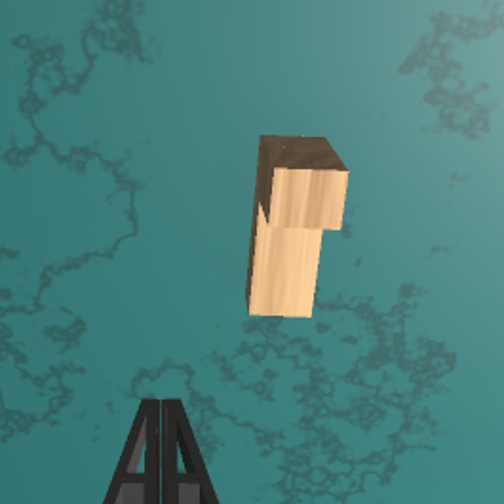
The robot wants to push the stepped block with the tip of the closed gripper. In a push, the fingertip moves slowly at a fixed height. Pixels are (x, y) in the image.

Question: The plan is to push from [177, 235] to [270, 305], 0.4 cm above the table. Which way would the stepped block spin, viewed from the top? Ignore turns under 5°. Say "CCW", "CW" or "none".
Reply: CCW
